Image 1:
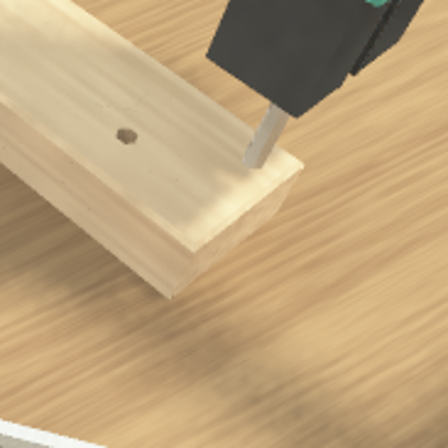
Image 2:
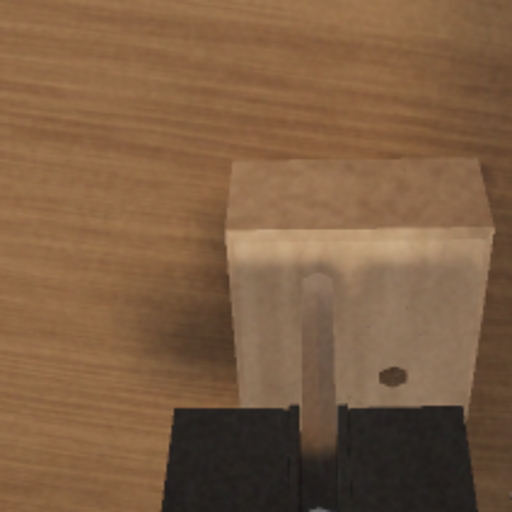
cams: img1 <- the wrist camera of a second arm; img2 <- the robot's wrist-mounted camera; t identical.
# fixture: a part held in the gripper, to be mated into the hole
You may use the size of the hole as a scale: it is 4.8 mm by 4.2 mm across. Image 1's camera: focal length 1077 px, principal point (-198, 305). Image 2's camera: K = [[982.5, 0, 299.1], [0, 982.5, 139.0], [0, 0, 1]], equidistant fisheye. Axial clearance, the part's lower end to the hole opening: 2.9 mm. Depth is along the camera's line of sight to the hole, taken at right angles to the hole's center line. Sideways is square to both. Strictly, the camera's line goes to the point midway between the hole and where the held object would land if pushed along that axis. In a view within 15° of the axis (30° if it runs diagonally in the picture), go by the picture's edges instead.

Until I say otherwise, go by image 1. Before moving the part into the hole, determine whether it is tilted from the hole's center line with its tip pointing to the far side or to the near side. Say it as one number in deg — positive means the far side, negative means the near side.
0

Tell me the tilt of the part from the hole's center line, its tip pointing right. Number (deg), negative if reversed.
0

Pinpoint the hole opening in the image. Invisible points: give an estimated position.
(127, 136)

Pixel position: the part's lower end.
(252, 162)

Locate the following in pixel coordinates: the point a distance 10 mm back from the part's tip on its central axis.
(271, 127)

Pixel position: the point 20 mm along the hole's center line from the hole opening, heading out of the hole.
(154, 62)

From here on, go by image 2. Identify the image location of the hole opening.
(393, 377)

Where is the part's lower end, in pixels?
(317, 283)

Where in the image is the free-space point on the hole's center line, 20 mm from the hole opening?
(402, 486)

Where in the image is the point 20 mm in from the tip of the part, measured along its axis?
(318, 399)

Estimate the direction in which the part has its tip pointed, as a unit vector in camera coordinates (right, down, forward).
[0.01, -0.56, 0.83]

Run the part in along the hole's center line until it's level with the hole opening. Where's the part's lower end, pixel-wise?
(317, 268)

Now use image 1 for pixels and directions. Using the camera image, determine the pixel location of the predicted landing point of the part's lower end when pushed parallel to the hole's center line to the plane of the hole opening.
(246, 172)
